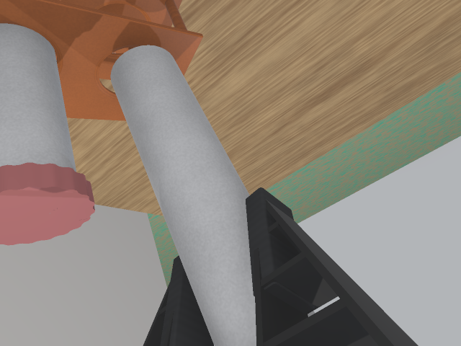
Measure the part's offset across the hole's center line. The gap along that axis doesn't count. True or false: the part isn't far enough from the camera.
True
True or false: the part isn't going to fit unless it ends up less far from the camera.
False
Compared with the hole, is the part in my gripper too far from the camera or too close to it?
It's too close to the camera.
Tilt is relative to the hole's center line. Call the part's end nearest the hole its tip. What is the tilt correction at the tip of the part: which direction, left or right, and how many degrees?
Right, 5°
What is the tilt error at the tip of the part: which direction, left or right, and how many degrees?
Left, 5°
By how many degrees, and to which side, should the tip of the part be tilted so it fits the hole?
5° to the right
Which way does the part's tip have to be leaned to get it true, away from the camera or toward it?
Toward
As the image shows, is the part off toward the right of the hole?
Yes
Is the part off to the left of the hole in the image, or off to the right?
It's off to the right.
